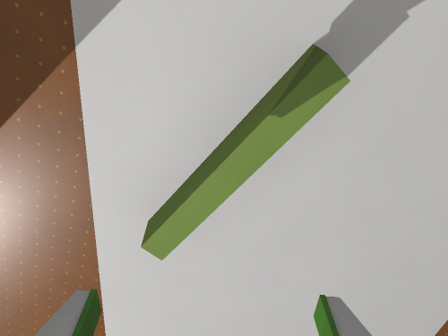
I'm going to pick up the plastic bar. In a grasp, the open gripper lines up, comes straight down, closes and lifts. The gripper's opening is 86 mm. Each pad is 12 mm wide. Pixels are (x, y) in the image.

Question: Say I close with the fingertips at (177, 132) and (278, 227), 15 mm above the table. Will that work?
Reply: Yes.
